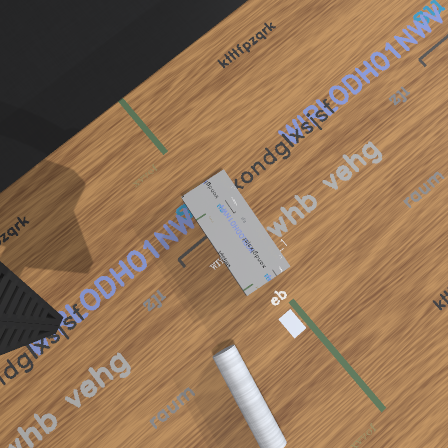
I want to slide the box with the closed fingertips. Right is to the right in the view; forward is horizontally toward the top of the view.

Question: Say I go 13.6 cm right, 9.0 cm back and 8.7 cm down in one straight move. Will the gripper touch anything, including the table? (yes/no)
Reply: no
